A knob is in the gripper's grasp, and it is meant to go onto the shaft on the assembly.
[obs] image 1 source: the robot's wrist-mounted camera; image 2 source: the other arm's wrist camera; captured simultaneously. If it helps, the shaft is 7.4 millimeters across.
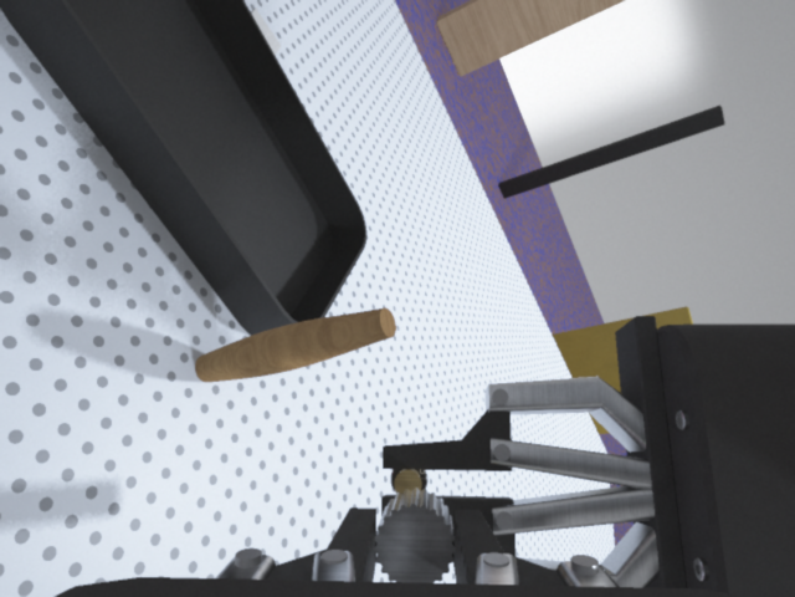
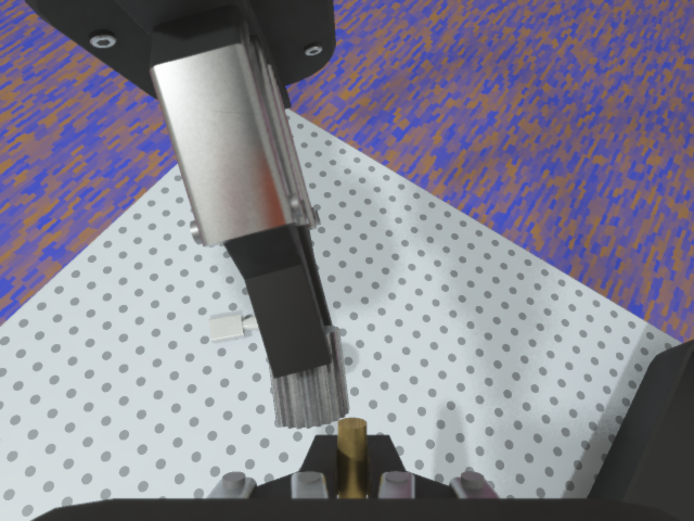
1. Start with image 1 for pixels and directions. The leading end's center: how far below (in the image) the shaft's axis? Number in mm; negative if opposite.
9.7
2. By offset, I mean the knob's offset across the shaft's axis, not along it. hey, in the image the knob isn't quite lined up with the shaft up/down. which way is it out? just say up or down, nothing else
down
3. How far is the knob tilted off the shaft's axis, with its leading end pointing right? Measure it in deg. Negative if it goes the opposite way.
2
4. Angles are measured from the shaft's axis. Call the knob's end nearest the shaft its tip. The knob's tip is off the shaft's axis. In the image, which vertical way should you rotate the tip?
Down
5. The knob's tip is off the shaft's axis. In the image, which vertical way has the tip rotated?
Up
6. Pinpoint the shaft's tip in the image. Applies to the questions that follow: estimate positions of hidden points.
(407, 484)
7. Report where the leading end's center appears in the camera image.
(416, 524)
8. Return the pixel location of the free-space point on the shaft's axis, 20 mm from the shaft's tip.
(407, 487)
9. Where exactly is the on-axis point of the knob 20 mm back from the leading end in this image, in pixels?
(414, 546)
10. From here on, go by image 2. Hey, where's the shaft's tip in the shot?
(352, 422)
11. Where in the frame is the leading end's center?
(313, 414)
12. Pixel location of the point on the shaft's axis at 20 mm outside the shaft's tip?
(352, 344)
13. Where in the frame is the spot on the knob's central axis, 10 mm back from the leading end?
(308, 374)
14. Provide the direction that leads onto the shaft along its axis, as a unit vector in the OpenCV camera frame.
[0.00, 1.00, 0.05]
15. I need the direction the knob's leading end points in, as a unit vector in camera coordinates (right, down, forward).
[0.13, 0.99, 0.02]
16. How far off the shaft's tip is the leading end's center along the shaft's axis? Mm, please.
3.0 mm
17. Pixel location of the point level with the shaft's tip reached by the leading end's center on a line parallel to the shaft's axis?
(313, 426)
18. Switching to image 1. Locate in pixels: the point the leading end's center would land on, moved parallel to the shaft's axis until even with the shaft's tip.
(416, 523)
